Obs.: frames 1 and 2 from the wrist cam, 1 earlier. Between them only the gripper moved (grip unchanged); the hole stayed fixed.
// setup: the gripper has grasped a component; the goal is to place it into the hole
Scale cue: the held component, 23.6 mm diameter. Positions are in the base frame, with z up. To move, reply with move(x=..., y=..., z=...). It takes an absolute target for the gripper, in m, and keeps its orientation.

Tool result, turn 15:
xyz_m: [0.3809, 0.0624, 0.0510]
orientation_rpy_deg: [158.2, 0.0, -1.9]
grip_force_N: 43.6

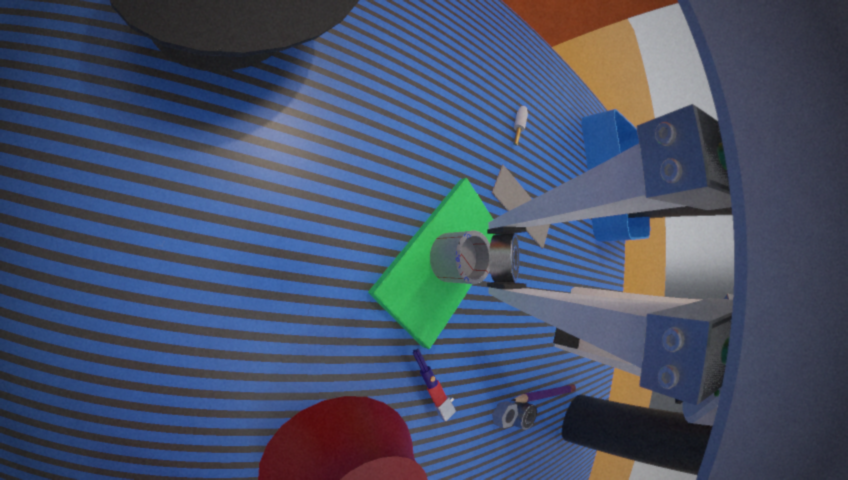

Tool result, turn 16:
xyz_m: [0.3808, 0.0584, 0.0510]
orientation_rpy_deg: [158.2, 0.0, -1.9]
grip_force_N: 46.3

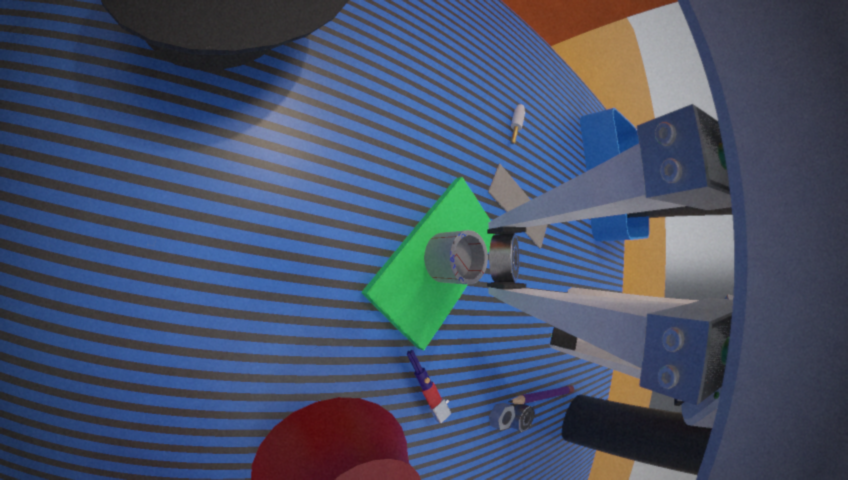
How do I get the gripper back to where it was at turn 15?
move(x=0.3809, y=0.0624, z=0.0510)
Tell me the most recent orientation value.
[158.2, 0.0, -1.9]
